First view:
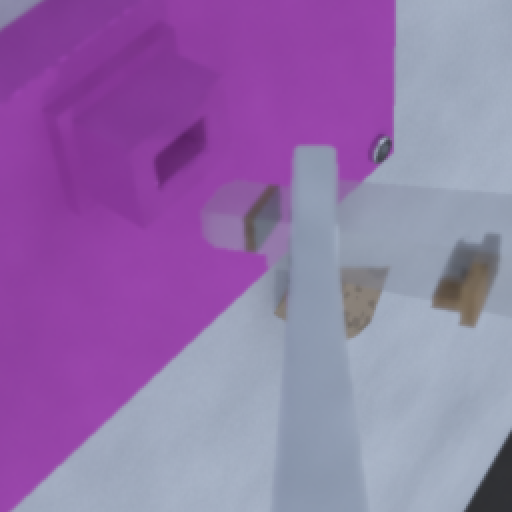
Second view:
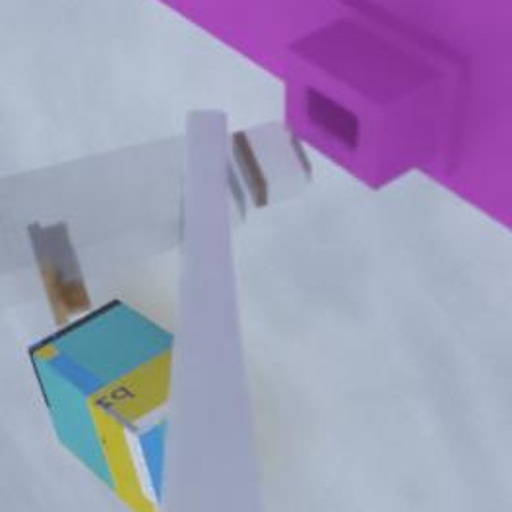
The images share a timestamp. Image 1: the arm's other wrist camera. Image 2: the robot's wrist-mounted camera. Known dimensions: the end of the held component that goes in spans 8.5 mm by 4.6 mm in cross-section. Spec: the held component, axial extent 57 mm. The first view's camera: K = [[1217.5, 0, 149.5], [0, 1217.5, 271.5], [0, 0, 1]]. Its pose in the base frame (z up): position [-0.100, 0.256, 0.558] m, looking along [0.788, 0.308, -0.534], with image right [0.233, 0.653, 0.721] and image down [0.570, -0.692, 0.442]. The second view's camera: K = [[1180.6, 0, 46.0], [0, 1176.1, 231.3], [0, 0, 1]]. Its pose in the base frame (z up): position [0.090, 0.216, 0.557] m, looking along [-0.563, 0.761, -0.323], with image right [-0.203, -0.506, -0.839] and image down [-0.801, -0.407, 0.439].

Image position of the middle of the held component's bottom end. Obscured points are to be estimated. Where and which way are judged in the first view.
(212, 210)

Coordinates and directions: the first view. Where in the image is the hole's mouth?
(183, 153)

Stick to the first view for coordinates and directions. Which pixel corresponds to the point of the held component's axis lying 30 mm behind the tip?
(464, 246)

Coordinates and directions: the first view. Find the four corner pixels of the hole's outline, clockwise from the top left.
(155, 158), (206, 116), (210, 148), (161, 189)

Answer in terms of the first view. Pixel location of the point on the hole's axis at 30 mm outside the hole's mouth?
(382, 258)

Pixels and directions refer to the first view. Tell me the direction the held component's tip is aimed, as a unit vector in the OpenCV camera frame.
[-0.90, -0.15, 0.41]

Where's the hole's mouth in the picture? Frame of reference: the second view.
(329, 118)

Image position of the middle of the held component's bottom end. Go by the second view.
(300, 153)

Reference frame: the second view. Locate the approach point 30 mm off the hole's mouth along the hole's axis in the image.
(133, 223)

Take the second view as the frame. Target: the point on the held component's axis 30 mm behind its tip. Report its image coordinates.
(59, 225)

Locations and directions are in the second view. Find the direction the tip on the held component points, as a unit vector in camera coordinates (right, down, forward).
[0.96, -0.29, 0.02]

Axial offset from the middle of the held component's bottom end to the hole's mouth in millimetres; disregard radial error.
8.5 mm

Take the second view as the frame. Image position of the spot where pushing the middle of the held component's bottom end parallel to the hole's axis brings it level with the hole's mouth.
(354, 124)

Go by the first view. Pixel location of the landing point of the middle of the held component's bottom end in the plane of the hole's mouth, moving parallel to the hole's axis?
(161, 182)

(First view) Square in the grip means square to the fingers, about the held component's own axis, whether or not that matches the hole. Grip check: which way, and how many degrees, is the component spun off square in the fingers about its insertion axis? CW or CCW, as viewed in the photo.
CW 11°

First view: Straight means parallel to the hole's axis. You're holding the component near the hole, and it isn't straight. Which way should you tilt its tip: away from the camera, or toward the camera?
away

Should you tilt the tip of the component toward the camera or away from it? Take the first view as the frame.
away

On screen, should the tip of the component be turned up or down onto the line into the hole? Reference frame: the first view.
up

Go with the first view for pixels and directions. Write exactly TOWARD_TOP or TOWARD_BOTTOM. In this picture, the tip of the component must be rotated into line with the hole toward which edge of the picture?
TOWARD_TOP

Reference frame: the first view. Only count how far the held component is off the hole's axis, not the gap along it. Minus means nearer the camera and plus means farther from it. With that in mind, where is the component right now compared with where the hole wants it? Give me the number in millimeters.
-1.3 mm

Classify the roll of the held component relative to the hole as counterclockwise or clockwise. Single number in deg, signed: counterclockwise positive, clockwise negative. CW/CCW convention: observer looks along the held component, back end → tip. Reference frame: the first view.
-14

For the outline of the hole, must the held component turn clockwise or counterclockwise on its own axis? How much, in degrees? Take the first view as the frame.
Counterclockwise, 14 deg

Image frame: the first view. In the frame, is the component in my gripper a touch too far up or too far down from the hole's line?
down

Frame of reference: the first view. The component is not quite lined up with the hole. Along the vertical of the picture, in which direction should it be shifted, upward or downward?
Upward

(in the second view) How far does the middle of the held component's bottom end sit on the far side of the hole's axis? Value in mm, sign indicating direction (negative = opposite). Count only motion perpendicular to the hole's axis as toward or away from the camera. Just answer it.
-4.1

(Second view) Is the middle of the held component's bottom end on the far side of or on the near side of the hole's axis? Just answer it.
Near side
